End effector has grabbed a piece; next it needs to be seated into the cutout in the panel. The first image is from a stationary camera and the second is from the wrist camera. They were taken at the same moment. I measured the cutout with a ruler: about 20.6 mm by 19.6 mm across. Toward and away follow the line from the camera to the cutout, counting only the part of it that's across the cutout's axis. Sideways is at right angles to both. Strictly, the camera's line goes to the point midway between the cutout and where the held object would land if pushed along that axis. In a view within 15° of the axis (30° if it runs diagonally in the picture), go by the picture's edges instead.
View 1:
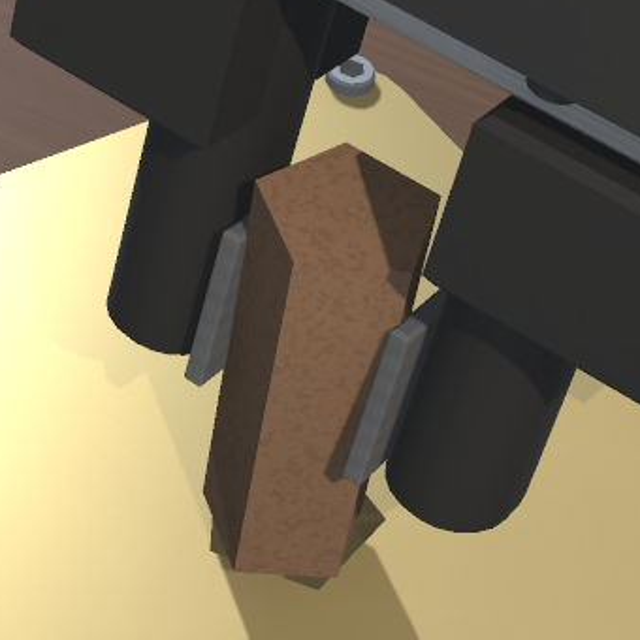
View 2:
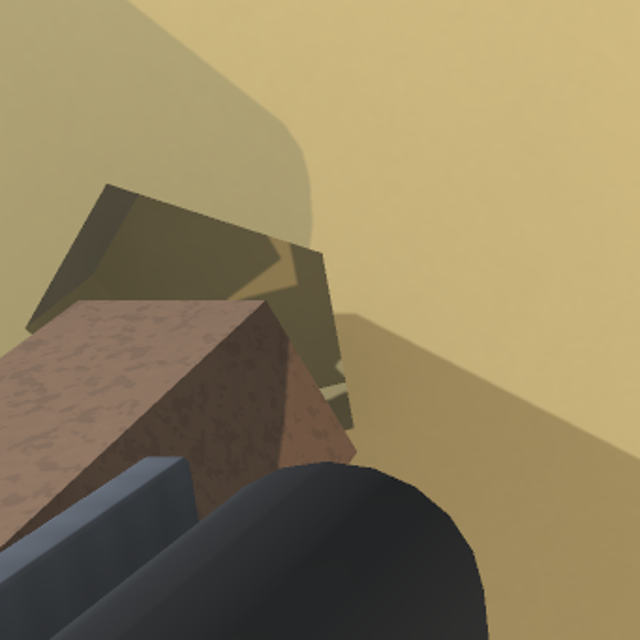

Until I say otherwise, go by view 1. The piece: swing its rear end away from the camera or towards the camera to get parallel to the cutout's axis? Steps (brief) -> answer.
Leading end at (284, 517)
30 mm back along its center line: (323, 333)
If it were straight, that would be at (316, 339)
The difference has a component of 7.4 px away from the camera
At about 7.5 px/mm, that's 7.4 / 7.5 = 1.0 mm
Its rear end leans asin(1.0 / 30) = 2° that way, so its leading end points towards the camera
Answer: Towards
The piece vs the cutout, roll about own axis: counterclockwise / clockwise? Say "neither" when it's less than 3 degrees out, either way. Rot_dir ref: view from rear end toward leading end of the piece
Counterclockwise
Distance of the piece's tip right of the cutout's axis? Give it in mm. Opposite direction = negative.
-0.6
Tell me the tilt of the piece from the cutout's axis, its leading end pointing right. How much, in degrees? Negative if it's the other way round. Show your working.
Leading end at (284, 517)
30 mm back along its center line: (323, 333)
If it were straight, that would be at (316, 339)
The difference has a component of 5.9 px right
At about 9.99 px/mm, that's 5.9 / 9.99 = 0.6 mm
Its rear end leans asin(0.6 / 30) = 1° that way, so its leading end points left
Answer: -1
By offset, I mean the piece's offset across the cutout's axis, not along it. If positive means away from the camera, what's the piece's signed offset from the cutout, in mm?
-3.5 mm
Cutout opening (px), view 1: (291, 510)
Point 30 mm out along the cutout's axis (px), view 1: (323, 336)
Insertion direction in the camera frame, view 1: [-0.14, 0.70, 0.70]
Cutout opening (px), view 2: (198, 336)
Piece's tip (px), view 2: (203, 411)
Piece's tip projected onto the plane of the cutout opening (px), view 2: (228, 383)
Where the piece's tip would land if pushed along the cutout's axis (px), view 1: (280, 535)
